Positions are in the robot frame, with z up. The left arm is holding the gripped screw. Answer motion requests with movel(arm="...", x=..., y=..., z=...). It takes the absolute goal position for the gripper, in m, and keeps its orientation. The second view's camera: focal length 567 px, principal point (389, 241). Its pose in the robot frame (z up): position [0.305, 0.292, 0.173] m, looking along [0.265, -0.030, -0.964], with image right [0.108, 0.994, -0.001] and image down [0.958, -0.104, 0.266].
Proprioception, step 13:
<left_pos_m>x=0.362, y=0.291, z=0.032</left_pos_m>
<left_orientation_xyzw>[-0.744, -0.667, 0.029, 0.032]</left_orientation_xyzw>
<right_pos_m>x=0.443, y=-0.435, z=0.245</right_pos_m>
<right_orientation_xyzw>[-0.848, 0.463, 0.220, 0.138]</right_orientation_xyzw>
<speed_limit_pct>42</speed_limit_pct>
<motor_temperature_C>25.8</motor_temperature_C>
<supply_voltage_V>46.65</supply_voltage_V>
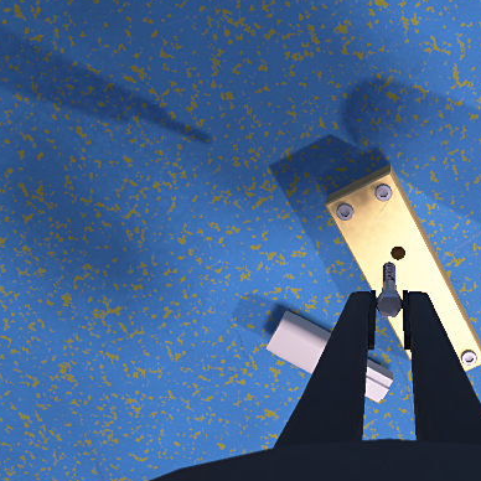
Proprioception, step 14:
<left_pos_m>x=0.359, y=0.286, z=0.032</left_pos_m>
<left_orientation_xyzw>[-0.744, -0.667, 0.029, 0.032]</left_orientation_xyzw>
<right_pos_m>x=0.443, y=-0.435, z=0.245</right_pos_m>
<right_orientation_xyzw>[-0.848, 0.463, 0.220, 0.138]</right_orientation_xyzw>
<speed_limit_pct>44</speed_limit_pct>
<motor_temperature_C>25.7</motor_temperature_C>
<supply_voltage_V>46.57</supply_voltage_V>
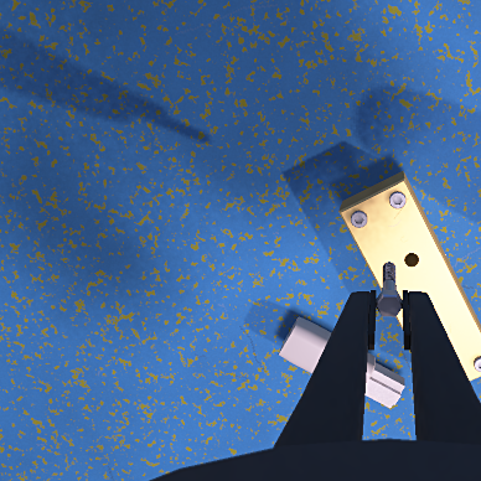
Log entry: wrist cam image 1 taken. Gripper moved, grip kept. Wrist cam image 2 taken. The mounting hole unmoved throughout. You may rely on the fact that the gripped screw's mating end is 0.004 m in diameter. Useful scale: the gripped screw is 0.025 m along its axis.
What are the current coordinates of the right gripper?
x=0.443, y=-0.435, z=0.245
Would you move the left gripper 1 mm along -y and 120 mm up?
movel(arm="left", x=0.359, y=0.285, z=0.152)
